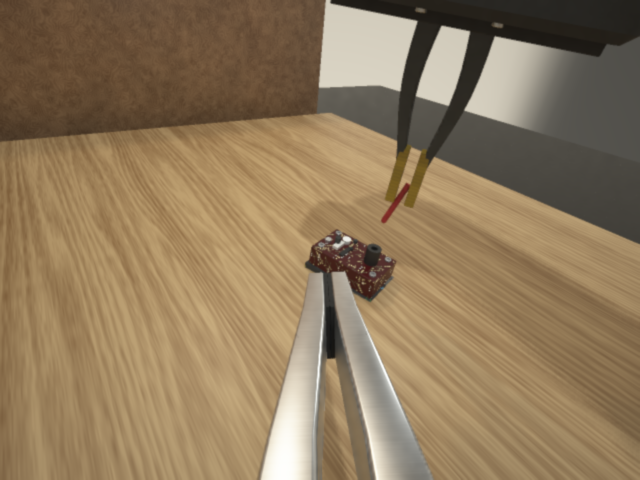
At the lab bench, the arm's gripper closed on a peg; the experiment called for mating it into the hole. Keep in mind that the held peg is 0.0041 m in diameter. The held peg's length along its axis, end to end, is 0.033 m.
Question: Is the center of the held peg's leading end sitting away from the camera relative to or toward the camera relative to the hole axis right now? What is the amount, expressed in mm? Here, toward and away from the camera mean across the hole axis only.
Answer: 1 mm toward

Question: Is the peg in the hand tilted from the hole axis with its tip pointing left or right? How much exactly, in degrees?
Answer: 16 degrees left

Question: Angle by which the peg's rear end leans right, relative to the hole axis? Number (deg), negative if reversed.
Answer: 16

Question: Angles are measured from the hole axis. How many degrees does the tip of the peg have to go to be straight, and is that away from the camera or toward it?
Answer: 10°, away from the camera
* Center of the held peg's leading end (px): (382, 222)
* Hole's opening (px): (374, 248)
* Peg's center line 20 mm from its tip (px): (398, 199)
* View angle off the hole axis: 55 degrees
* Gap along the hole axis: 24 mm
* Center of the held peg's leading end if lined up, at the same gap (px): (382, 221)
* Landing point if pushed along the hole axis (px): (374, 249)
